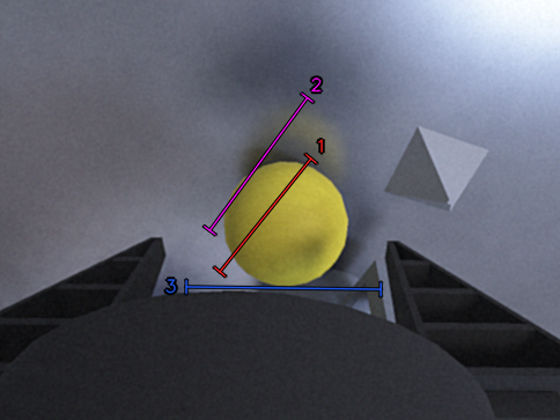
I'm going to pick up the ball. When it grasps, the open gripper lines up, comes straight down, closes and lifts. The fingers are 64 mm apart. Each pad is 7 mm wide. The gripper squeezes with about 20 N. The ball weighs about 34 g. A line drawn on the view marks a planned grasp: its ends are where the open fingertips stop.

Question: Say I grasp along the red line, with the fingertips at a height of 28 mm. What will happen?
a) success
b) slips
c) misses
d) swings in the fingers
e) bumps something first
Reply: a
